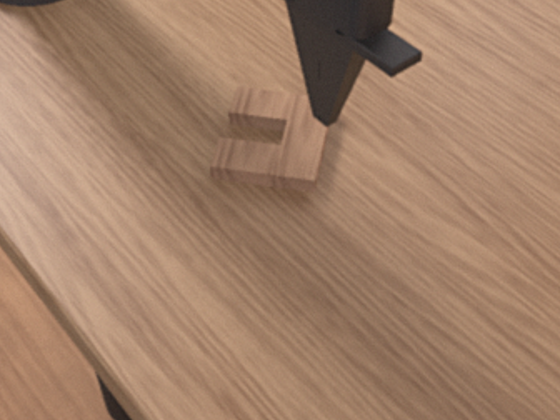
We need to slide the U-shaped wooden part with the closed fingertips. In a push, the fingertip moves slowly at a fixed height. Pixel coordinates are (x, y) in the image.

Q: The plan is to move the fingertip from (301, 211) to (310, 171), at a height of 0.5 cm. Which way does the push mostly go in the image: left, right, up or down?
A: up

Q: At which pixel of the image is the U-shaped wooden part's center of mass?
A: (278, 137)

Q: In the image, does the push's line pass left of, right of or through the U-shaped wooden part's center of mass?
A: Right of it

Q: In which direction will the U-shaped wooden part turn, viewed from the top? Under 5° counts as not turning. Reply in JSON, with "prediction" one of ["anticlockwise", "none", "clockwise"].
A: {"prediction": "anticlockwise"}
